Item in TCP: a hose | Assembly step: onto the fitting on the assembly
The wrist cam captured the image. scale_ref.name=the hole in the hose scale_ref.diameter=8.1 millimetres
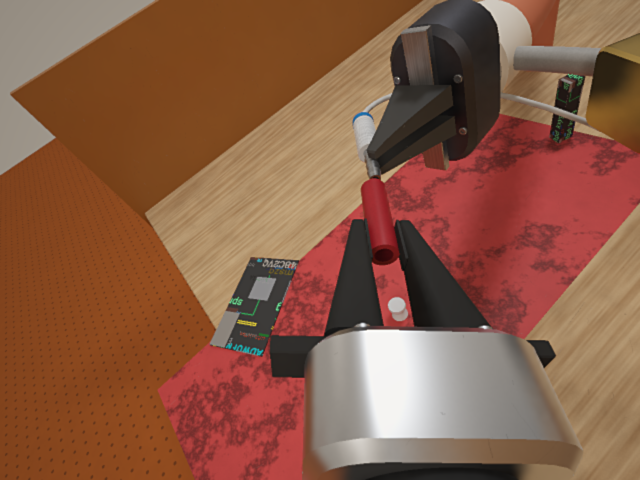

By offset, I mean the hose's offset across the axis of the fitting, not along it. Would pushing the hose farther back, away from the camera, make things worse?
No
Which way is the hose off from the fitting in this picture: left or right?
left
